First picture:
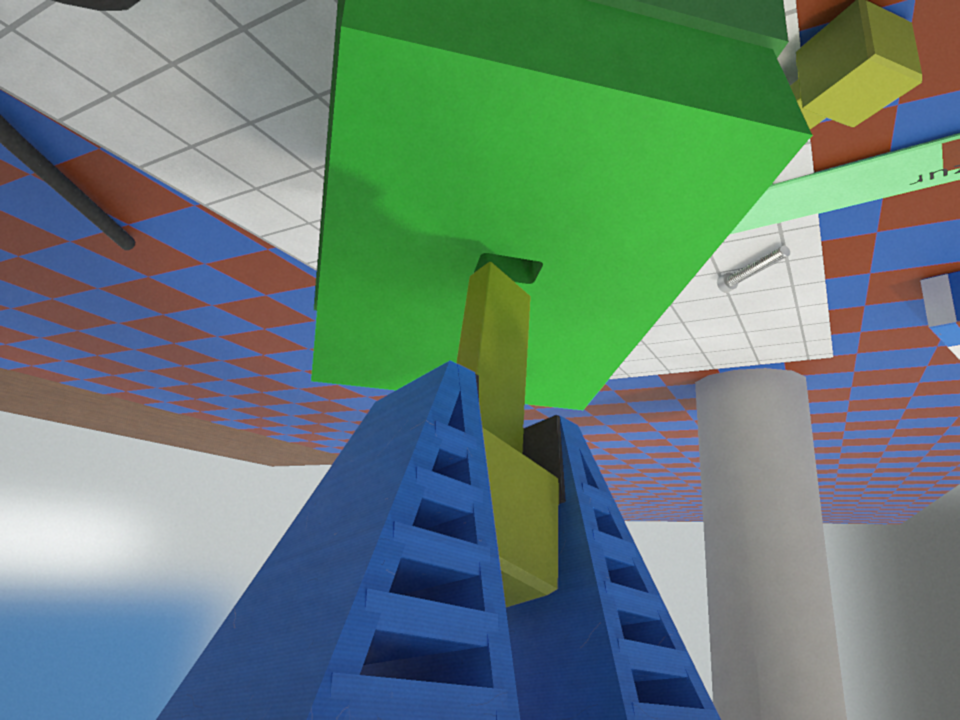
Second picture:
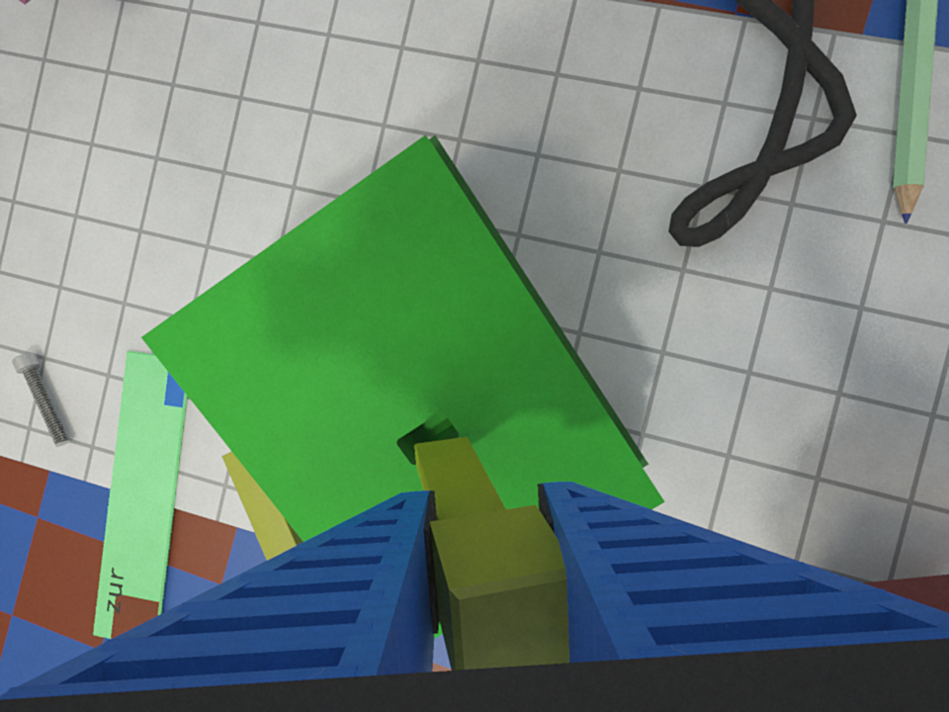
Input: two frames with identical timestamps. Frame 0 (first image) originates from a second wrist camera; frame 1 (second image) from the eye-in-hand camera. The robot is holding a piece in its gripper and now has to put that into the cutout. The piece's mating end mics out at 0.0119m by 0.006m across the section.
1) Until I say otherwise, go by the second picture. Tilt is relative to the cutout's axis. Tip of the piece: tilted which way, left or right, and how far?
12.2° to the left
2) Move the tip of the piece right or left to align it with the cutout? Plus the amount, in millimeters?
left, 4 mm
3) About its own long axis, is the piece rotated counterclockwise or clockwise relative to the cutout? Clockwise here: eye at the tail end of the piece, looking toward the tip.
clockwise
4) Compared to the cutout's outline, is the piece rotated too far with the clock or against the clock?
with
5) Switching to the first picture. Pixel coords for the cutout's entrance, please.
(508, 269)
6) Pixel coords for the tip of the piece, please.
(500, 287)
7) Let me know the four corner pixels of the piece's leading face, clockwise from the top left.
(468, 277), (490, 261), (531, 296), (509, 311)
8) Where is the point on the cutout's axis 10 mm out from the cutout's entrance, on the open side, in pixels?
(510, 307)
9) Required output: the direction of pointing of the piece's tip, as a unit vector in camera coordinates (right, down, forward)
[0.09, -0.73, 0.68]
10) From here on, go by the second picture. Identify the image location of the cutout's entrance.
(427, 439)
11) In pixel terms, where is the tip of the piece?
(442, 452)
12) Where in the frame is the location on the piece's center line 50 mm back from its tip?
(496, 584)
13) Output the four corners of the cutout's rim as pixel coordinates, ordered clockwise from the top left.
(394, 441), (442, 410), (461, 436), (413, 467)
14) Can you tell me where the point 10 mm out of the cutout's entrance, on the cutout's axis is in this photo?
(424, 454)
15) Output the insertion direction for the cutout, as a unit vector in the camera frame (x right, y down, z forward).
[0.00, -0.22, 0.98]
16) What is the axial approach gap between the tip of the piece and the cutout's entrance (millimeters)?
7 mm
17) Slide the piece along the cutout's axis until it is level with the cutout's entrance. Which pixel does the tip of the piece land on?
(443, 441)
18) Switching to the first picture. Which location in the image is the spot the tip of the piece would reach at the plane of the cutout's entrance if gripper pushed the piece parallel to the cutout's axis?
(498, 259)
